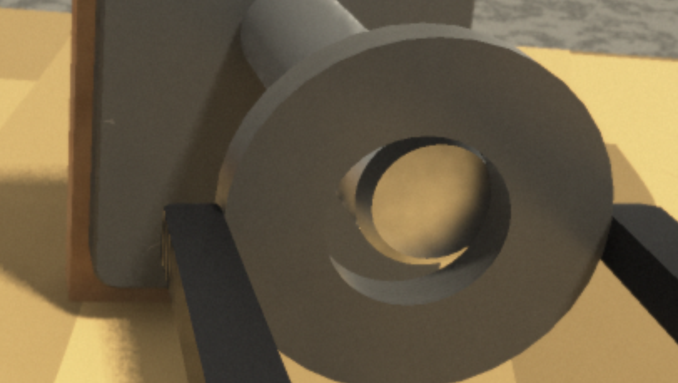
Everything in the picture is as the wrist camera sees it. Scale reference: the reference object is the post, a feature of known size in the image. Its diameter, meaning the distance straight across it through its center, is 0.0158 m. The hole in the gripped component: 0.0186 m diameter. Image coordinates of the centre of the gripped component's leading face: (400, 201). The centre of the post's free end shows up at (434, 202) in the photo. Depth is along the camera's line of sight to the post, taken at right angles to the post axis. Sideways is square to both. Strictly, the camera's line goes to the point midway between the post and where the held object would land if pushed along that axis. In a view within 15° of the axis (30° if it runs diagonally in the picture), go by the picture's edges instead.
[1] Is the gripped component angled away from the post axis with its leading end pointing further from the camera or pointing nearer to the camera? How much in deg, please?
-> 0.0°

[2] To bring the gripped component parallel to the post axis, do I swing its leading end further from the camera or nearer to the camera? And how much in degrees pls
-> 0.0°

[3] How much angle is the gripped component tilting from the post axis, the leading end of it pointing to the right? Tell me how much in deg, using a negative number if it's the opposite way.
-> 0.0

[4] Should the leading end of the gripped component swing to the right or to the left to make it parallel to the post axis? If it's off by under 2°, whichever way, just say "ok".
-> ok

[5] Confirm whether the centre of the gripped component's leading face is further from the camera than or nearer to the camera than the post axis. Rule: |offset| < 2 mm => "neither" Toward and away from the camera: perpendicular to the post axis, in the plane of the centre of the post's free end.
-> nearer

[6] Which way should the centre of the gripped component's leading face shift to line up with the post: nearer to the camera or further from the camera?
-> further
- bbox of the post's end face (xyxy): [371, 145, 497, 258]
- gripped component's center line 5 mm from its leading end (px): (417, 222)
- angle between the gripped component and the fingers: 2.8°
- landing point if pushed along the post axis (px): (400, 200)
